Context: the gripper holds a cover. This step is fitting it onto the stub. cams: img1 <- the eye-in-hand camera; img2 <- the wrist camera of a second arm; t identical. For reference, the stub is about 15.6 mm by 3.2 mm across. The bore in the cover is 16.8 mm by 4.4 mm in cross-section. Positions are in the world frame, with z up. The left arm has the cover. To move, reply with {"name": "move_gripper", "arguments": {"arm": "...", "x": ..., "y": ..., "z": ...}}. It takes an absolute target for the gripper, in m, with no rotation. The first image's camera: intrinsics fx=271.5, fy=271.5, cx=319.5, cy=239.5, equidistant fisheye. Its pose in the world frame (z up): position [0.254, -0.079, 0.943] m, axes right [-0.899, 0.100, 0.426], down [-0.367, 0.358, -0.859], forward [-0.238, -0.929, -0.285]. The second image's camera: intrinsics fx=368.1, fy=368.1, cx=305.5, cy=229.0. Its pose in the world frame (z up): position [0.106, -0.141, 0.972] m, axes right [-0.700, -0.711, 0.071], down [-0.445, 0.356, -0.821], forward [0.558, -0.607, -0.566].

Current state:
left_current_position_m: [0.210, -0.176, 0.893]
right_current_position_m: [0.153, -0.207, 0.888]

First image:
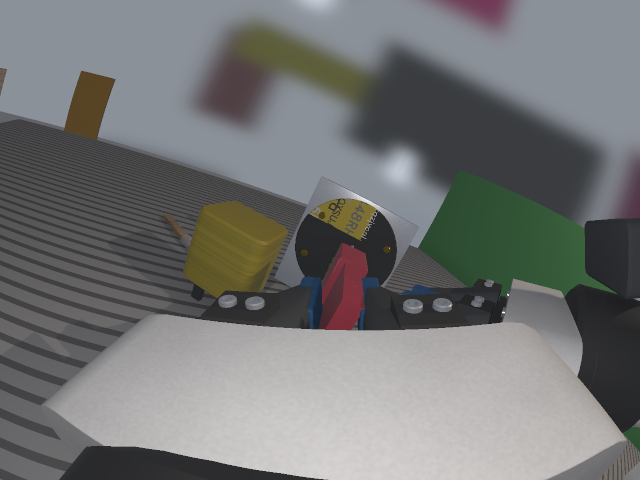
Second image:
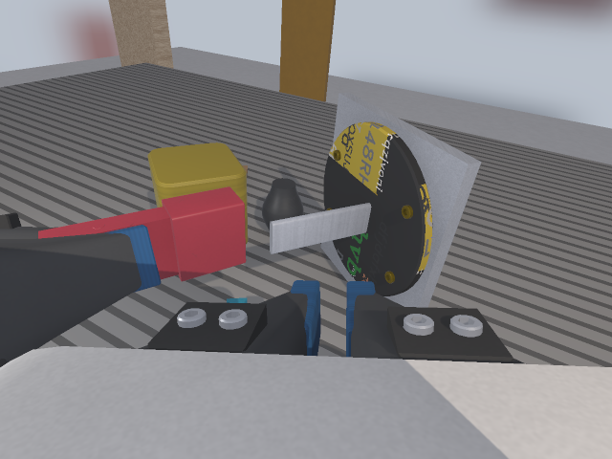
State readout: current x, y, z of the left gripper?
[0.210, -0.176, 0.893]
